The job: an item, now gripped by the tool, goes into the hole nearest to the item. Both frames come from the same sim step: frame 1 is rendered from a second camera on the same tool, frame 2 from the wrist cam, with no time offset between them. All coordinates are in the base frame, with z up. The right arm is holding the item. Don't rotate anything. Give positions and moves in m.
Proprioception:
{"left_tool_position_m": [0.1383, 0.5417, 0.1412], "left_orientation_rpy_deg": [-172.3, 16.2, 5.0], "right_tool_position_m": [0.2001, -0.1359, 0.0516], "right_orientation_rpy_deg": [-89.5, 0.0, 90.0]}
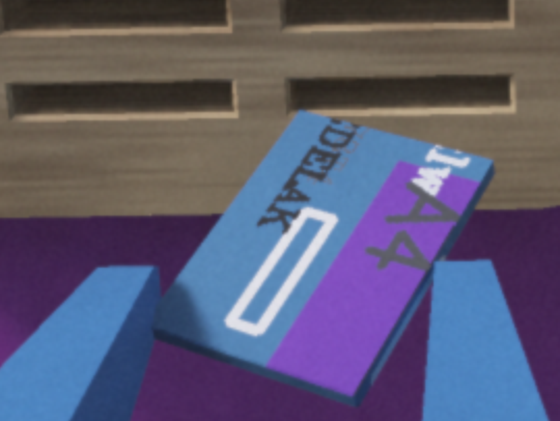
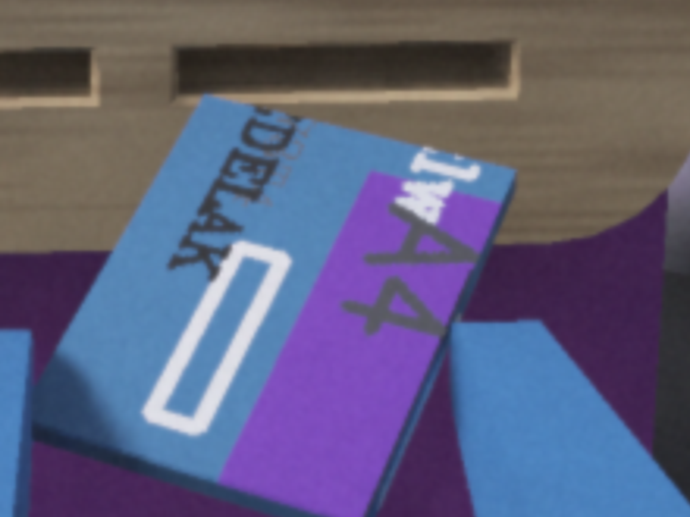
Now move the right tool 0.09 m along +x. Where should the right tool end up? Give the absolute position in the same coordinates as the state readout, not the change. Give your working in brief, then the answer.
Now at [0.2001, -0.1359, 0.0516]
Move by [0.0900, 0.0000, 0.0000]
x: 0.2001 + 0.0900 = 0.2901
y: -0.1359 + 0.0000 = -0.1359
z: 0.0516 + 0.0000 = 0.0516
=> [0.2901, -0.1359, 0.0516]
